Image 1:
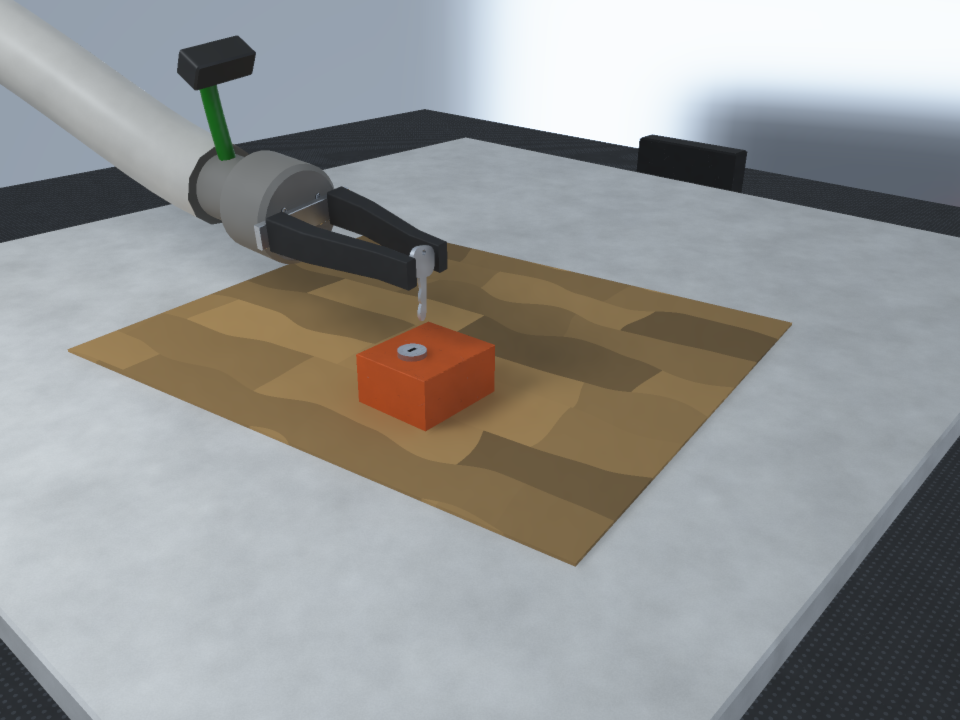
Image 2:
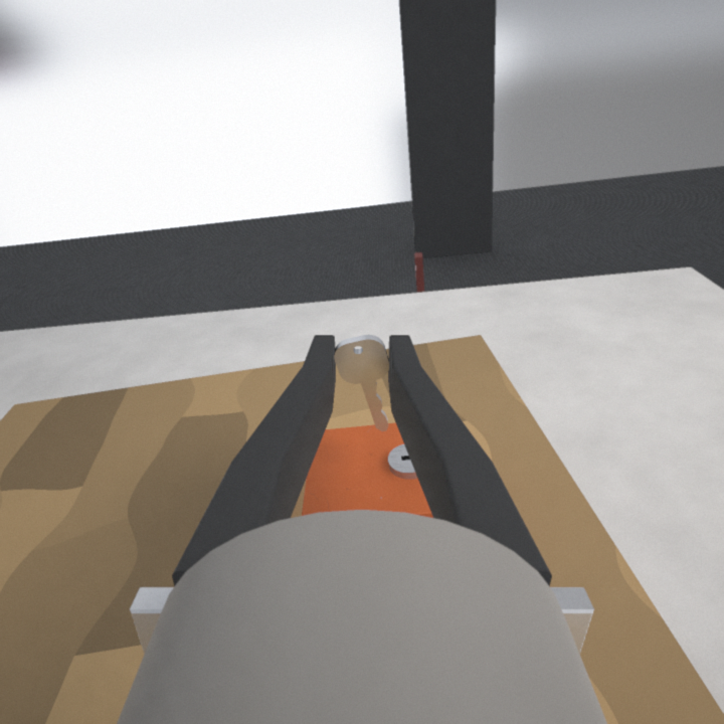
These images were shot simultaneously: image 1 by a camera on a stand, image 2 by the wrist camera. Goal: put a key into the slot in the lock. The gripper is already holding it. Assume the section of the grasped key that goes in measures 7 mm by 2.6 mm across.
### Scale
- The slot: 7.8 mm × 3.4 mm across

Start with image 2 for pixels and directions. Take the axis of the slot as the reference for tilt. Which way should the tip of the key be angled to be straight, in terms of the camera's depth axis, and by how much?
Toward the camera, 5°
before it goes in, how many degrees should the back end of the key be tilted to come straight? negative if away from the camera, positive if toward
-5°
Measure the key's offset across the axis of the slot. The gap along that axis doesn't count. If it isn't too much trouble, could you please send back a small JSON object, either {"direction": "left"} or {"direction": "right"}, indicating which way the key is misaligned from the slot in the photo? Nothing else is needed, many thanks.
{"direction": "left"}
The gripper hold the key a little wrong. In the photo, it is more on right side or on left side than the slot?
Left side
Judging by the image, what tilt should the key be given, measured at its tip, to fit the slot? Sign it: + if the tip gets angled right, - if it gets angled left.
-8°
